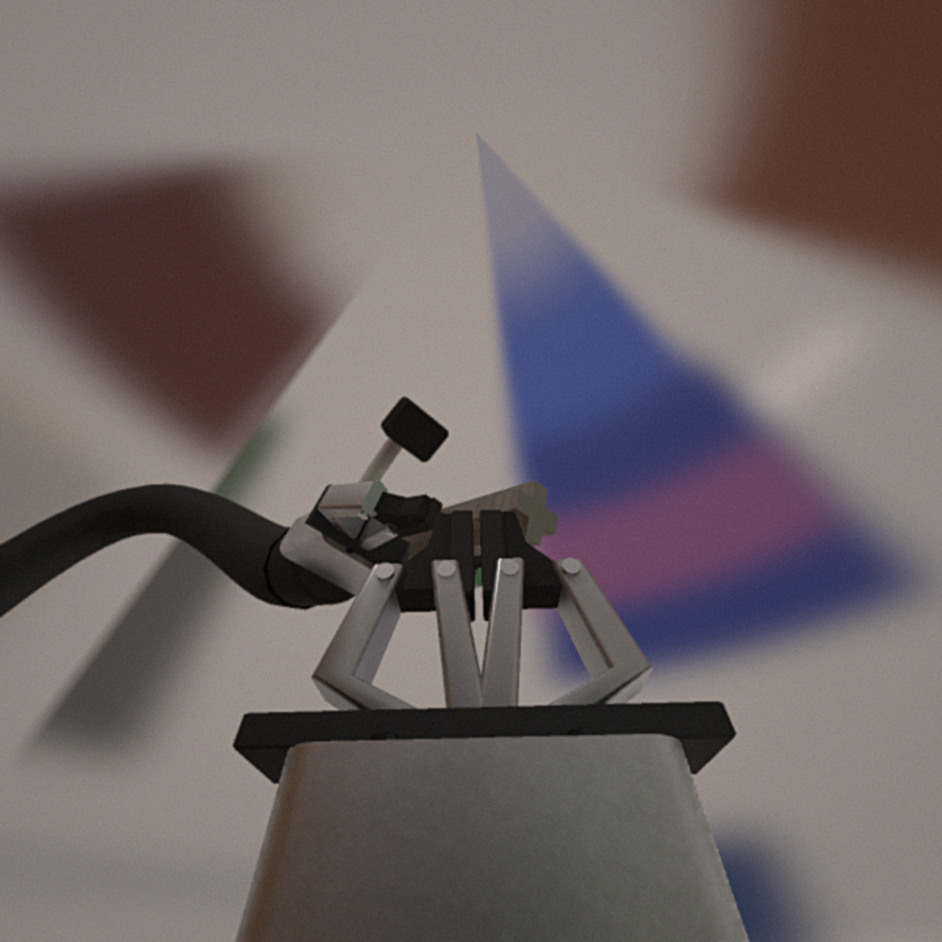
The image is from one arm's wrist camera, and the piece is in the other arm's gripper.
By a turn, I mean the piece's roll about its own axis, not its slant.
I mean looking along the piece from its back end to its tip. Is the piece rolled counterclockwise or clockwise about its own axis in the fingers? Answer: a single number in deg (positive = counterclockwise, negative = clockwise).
-7

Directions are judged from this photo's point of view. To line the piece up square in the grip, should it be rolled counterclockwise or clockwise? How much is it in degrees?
Clockwise, 7°
